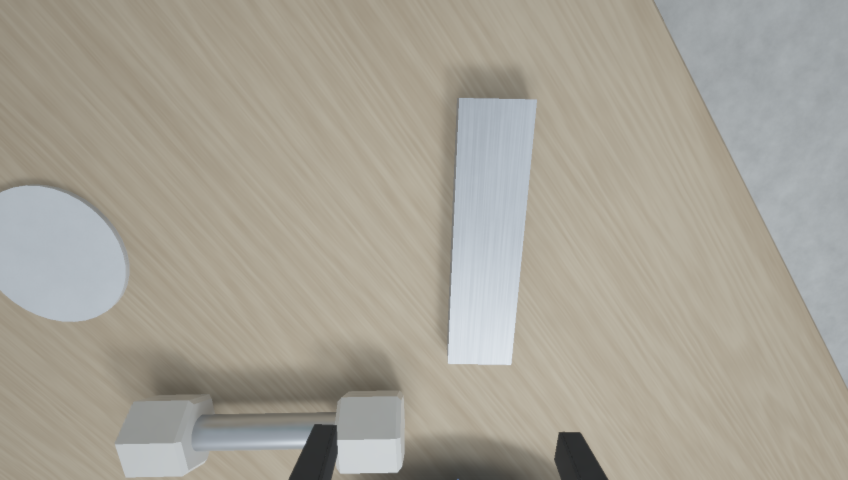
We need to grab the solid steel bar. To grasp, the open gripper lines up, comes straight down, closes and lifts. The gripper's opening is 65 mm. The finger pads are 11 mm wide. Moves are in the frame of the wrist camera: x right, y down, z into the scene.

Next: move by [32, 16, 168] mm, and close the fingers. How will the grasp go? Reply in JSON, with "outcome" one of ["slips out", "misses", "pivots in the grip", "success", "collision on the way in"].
{"outcome": "pivots in the grip"}
